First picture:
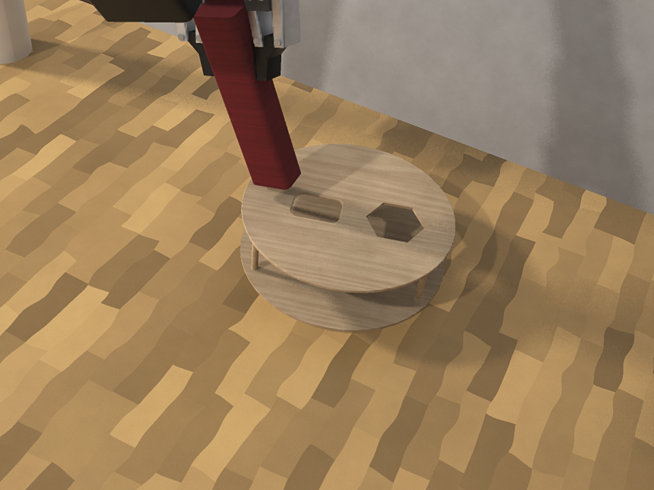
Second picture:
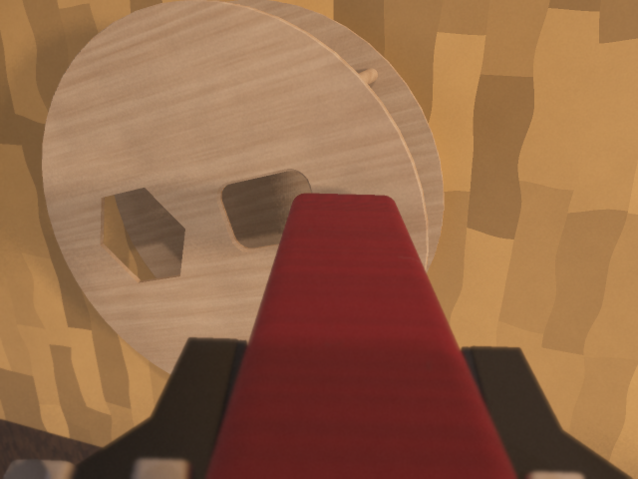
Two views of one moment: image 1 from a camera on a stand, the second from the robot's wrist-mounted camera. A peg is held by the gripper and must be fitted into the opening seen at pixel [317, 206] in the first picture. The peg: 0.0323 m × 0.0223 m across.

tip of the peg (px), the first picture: (277, 177)
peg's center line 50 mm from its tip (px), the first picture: (258, 121)
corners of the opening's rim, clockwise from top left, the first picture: (296, 191), (343, 200), (338, 223), (289, 213)
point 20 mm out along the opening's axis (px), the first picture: (319, 186)
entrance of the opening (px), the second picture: (268, 212)
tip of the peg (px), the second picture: (343, 229)
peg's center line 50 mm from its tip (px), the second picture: (346, 292)
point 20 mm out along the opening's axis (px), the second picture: (243, 233)
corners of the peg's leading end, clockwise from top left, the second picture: (291, 192), (397, 195), (393, 264), (291, 261)
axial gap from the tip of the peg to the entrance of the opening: 16 mm
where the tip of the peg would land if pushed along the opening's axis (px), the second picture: (356, 212)
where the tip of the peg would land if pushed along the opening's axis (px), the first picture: (275, 193)
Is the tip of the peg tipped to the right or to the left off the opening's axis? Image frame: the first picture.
right
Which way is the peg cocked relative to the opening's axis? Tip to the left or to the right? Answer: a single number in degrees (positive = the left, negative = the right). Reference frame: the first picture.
-18
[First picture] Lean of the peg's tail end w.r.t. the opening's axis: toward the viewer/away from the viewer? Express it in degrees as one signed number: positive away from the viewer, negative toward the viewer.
2
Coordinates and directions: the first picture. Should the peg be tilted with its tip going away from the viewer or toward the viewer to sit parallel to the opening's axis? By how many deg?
away, 2°
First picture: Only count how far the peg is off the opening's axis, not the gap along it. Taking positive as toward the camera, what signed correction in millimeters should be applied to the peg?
+10 mm
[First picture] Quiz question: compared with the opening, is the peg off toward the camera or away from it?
Away from it
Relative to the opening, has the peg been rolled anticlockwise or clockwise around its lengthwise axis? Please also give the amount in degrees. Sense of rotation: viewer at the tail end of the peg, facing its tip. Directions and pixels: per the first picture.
clockwise, 17°
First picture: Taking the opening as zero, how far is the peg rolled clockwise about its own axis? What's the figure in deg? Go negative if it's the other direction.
17
